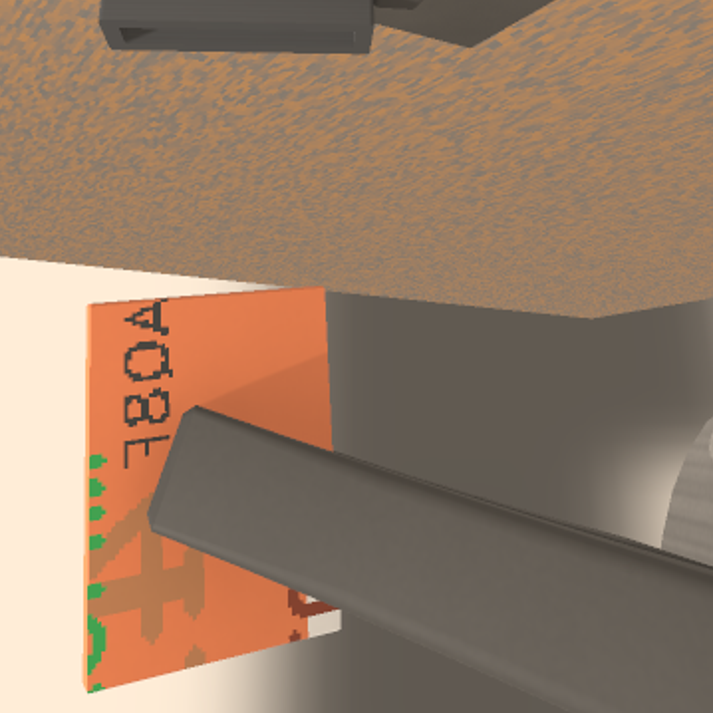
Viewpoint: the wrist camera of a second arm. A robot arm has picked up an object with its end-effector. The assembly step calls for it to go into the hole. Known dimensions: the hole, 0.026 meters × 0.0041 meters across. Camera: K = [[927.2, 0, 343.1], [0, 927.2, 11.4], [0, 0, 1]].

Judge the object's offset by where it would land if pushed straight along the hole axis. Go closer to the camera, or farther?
Closer.
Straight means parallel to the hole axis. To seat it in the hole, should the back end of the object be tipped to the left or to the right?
left
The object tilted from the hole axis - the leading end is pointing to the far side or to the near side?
Near side
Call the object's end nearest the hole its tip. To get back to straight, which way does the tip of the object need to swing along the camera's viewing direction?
Away from the camera
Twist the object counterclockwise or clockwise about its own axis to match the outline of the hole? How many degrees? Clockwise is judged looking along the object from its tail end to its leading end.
21.9 degrees counterclockwise
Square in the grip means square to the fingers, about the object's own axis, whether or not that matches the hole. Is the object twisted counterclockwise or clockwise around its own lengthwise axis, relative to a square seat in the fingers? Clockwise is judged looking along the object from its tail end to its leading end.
Clockwise
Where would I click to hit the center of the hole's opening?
(238, 37)
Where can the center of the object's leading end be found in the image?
(210, 294)
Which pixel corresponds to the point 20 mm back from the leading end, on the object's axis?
(215, 513)
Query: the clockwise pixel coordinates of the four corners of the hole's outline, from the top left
(119, 27), (355, 32), (353, 47), (125, 43)
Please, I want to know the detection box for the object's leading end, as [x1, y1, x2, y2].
[86, 285, 324, 304]
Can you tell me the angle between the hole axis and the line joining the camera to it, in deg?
65.6
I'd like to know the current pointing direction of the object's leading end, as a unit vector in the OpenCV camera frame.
[-0.06, -0.97, 0.24]
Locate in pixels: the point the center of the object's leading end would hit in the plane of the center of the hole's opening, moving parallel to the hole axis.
(225, 41)
